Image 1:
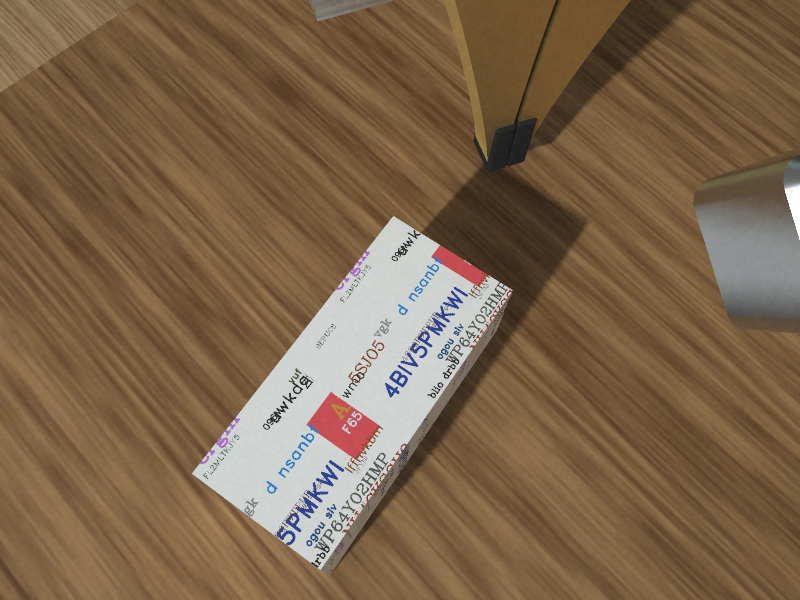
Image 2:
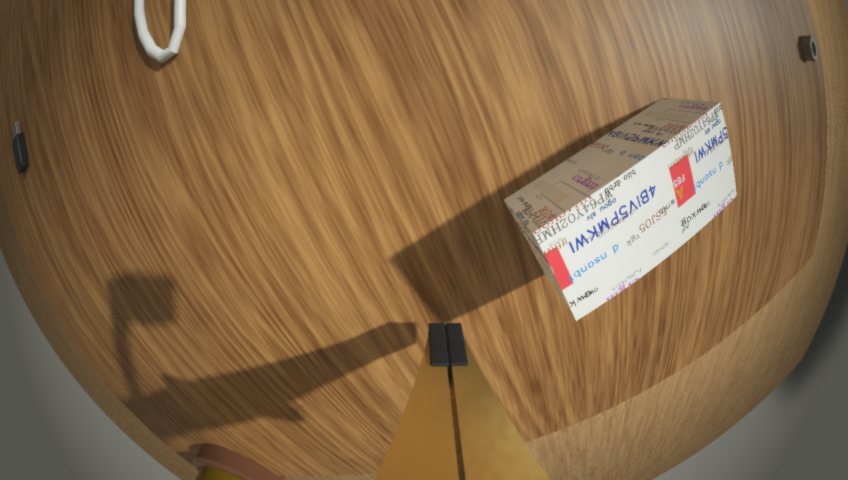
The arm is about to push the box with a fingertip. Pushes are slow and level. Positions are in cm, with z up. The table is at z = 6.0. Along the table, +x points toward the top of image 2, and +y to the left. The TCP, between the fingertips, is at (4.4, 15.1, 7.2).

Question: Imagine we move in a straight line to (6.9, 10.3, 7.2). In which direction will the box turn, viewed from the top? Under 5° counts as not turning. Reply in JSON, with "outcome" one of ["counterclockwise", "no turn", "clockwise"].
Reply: {"outcome": "counterclockwise"}

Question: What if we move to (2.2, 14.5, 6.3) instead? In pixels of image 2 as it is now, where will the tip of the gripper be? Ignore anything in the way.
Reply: (455, 358)

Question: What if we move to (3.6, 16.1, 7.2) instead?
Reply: (418, 350)

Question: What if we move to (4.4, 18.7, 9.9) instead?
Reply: (334, 388)

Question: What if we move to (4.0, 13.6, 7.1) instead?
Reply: (483, 339)
